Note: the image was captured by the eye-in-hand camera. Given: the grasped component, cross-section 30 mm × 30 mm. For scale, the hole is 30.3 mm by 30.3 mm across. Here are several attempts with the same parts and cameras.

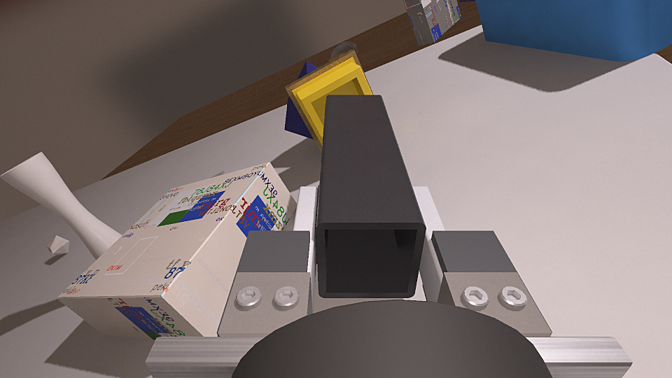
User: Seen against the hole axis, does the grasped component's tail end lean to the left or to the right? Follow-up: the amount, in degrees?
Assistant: Left, 11°

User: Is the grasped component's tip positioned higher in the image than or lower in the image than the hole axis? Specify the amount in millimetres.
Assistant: Higher, 0.1 mm

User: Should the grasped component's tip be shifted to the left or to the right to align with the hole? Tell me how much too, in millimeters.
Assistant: Left, 0.1 mm

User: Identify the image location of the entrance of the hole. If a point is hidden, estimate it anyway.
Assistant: (344, 112)

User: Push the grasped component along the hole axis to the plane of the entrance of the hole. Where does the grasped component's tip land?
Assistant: (344, 112)

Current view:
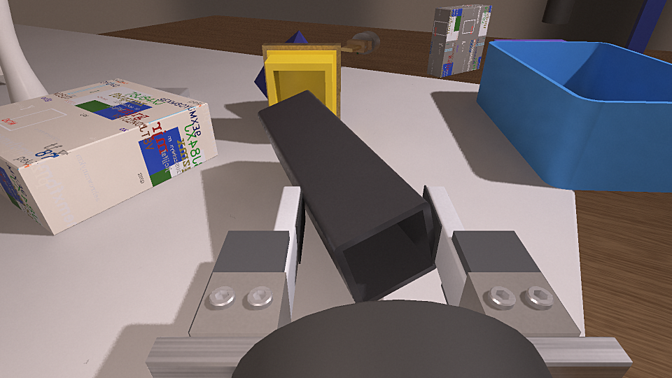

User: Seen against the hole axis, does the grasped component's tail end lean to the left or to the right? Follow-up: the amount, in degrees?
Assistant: Right, 20°

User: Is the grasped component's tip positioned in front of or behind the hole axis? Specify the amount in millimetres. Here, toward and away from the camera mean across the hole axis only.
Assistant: Behind, 5.3 mm

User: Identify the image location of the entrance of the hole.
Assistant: (300, 96)

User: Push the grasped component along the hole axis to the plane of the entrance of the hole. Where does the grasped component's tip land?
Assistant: (298, 104)

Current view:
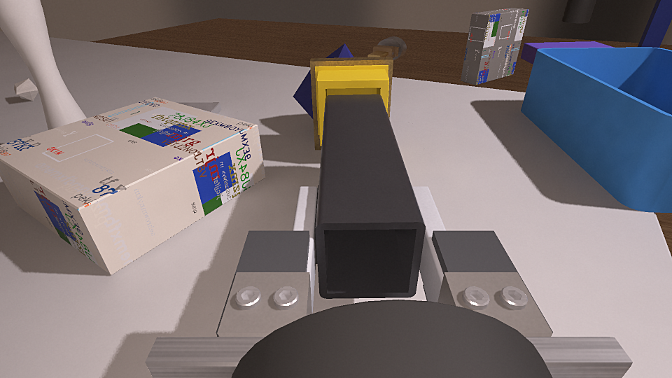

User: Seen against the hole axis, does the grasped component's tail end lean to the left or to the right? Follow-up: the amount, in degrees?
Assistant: 0°

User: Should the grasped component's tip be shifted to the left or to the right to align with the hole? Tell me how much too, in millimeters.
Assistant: Right, 0.1 mm

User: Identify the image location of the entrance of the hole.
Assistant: (352, 114)

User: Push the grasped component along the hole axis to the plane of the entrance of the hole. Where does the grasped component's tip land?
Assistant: (352, 114)

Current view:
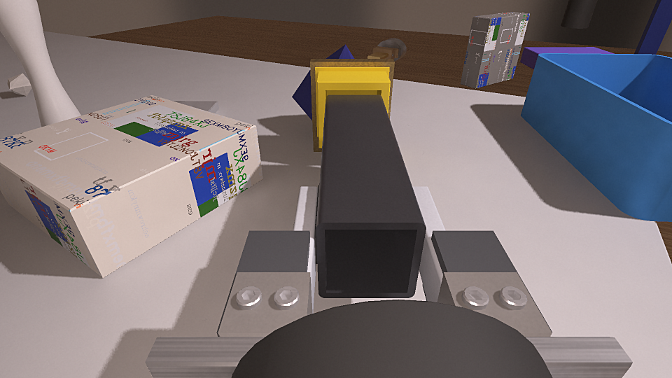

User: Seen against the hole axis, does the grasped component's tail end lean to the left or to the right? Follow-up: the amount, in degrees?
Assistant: 0°

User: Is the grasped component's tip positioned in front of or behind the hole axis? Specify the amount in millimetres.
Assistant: 0.0 mm

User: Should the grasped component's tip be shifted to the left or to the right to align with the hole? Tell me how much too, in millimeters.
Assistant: 0.0 mm

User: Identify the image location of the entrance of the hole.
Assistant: (352, 116)

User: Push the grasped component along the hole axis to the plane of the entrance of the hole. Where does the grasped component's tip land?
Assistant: (352, 116)

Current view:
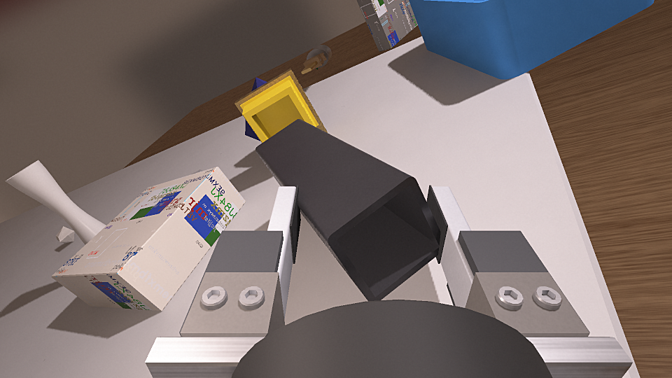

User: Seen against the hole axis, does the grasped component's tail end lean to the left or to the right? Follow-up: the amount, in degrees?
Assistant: Right, 13°

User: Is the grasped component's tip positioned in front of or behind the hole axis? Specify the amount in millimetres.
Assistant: In front, 1.7 mm

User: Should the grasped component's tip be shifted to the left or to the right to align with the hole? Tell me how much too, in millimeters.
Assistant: Left, 3.9 mm

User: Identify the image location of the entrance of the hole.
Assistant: (281, 123)

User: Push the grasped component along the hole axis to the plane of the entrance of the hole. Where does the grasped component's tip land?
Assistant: (286, 120)

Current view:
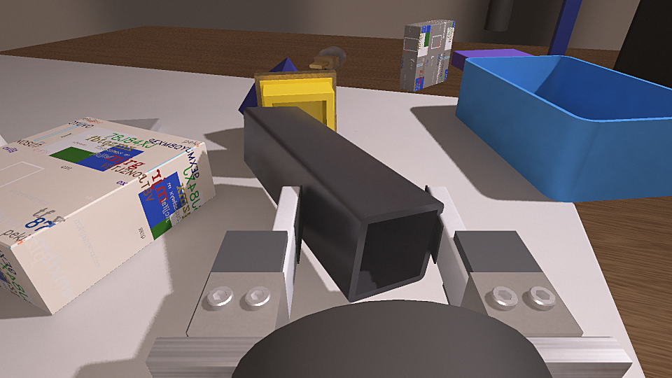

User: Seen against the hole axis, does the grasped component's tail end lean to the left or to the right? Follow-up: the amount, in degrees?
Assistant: Right, 20°

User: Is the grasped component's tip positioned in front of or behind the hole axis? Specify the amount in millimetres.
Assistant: In front, 4.4 mm

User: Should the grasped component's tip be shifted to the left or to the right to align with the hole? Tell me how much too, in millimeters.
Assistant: Right, 16.4 mm

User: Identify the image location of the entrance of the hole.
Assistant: (301, 127)

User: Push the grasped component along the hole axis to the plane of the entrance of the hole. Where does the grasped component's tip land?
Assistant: (271, 122)

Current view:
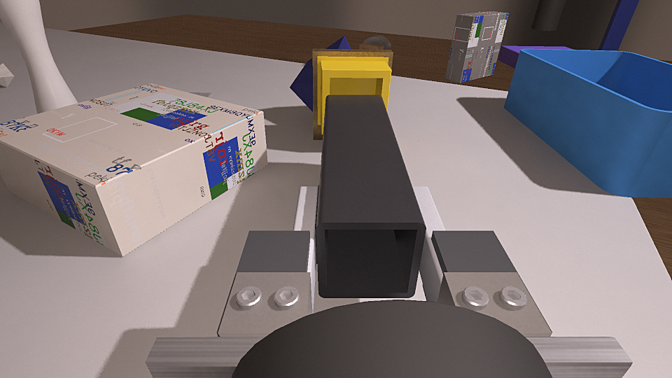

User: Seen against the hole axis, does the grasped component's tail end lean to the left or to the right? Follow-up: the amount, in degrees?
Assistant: Left, 4°

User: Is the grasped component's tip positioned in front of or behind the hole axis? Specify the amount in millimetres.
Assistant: Behind, 2.2 mm

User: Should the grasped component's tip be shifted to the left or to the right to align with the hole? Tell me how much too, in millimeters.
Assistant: Right, 3.9 mm

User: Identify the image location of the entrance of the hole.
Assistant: (355, 103)

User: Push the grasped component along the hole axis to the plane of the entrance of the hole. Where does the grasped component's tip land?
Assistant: (349, 109)

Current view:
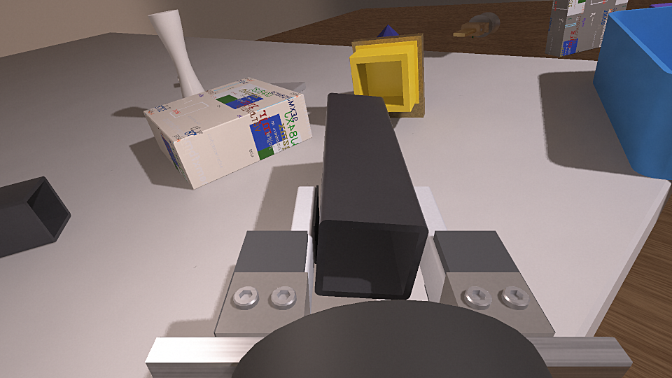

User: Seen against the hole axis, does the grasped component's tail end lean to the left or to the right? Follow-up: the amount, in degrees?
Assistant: Right, 20°

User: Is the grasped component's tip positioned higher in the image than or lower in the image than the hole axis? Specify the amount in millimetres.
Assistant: Higher, 0.1 mm

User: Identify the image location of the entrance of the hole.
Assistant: (380, 85)

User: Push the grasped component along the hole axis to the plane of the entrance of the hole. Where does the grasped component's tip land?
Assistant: (380, 84)
